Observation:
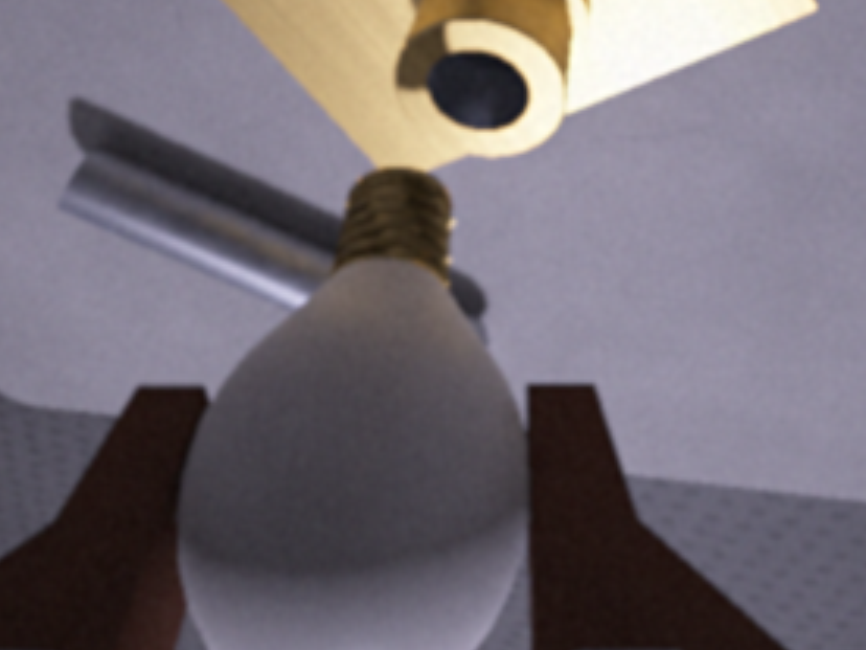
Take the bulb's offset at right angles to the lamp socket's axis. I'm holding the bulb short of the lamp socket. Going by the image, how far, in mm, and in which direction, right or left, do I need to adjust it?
4.9 mm, right
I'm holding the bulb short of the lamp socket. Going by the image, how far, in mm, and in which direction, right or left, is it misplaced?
4.9 mm, left
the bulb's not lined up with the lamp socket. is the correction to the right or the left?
to the right
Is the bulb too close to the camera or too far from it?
Too far
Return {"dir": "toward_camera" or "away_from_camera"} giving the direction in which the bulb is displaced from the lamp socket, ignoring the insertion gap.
{"dir": "away_from_camera"}
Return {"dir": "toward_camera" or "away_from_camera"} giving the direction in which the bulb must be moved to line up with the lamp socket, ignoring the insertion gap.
{"dir": "toward_camera"}
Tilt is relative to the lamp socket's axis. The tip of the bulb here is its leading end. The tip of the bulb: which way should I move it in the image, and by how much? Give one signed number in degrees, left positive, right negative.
-8.5°
